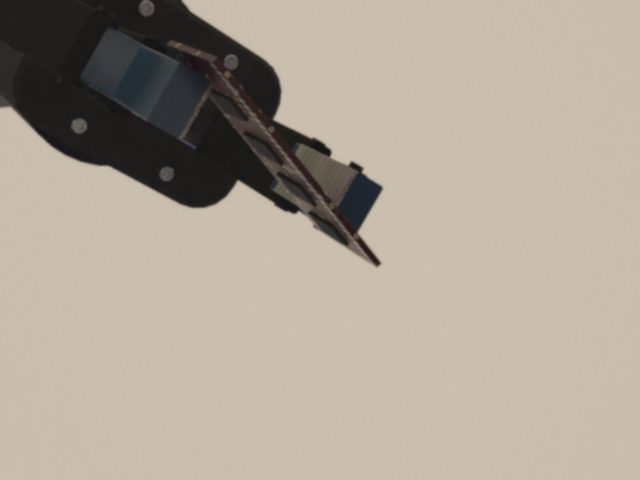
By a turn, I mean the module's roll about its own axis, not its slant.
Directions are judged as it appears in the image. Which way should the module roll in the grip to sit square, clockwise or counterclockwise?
counterclockwise
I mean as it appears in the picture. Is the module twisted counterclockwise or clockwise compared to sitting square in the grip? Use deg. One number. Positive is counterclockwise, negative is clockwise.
-18.8
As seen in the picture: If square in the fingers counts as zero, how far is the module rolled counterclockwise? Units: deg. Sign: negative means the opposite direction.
-18.8
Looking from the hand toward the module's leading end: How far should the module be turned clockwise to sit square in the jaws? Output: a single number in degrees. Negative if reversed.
18.8
